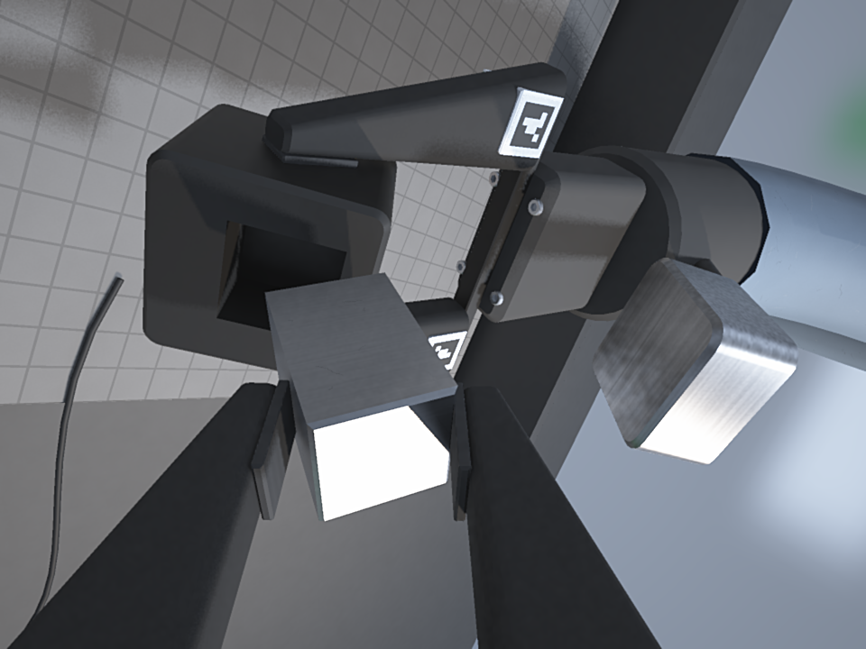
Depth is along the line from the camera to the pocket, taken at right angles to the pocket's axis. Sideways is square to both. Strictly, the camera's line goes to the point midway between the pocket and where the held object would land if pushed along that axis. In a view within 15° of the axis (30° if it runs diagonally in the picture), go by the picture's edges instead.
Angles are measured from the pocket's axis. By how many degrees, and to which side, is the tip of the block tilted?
21° to the left
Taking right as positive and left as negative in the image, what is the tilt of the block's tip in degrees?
-21°
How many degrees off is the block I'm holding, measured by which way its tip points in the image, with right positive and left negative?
-21°
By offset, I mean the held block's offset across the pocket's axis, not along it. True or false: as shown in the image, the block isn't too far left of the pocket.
True
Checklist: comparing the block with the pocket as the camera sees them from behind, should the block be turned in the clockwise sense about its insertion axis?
Yes
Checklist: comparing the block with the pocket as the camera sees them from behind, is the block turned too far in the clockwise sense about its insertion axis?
No
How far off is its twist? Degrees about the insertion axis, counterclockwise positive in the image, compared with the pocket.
+15
